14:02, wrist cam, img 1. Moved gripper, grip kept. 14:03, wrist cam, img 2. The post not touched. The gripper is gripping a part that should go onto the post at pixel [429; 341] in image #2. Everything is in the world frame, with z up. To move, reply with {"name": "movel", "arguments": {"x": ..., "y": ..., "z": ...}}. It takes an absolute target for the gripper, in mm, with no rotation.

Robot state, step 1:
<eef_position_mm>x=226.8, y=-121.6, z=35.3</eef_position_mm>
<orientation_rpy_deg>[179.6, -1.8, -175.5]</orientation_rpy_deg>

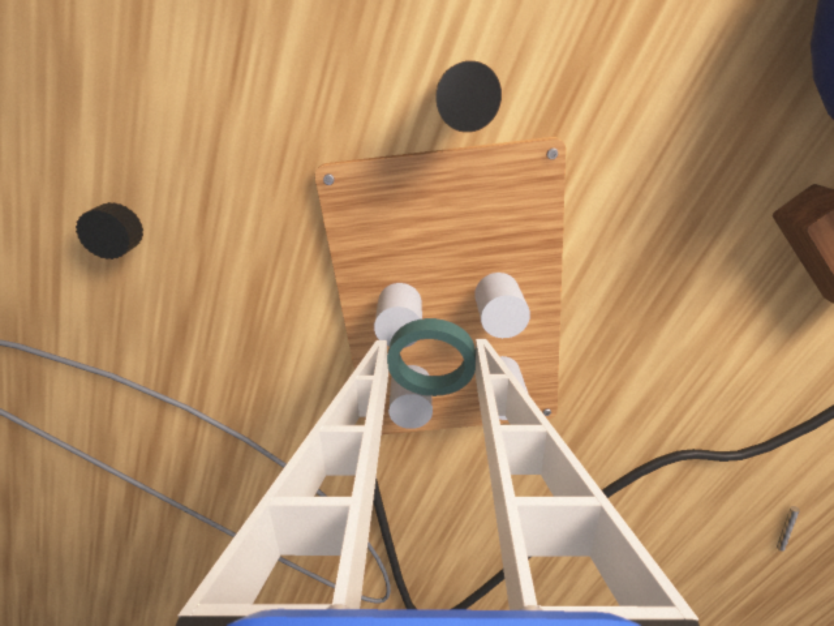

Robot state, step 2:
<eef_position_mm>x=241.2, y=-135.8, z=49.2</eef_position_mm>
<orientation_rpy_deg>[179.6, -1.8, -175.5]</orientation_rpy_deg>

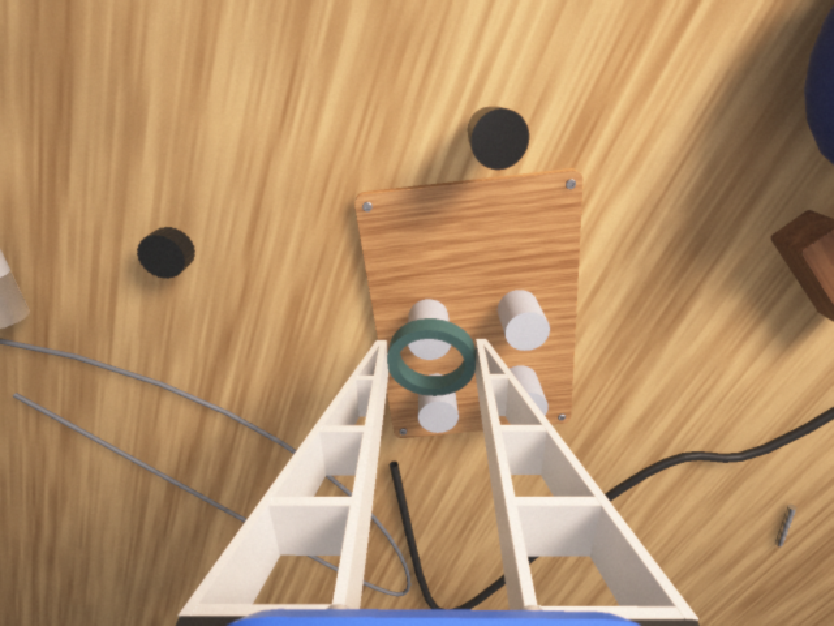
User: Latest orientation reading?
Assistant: [179.6, -1.8, -175.5]
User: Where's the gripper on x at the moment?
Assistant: 241.2 mm
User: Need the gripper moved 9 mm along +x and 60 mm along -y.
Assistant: {"name": "movel", "arguments": {"x": 250.2, "y": -195.8, "z": 49.2}}
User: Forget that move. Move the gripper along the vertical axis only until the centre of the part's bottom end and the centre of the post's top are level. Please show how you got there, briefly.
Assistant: Now at x=241.2, y=-135.8, z=49.2
Move by x=0.0, y=0.0, z=-17.3
x: 241.2 + 0.0 = 241.2
y: -135.8 + 0.0 = -135.8
z: 49.2 - 17.3 = 31.9
Answer: {"name": "movel", "arguments": {"x": 241.2, "y": -135.8, "z": 31.9}}
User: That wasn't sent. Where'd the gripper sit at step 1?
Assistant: x=226.8, y=-121.6, z=35.3
